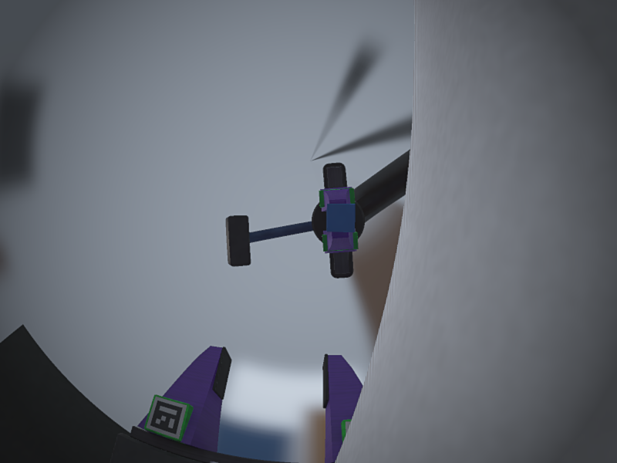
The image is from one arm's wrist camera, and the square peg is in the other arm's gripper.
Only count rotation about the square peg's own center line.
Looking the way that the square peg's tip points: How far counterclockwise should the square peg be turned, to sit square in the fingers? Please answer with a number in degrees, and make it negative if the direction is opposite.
-5
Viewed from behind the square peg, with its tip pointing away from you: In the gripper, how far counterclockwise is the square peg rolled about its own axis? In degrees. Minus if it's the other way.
+5
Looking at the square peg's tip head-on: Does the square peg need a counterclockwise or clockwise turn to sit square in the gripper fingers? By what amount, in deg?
counterclockwise, 5°
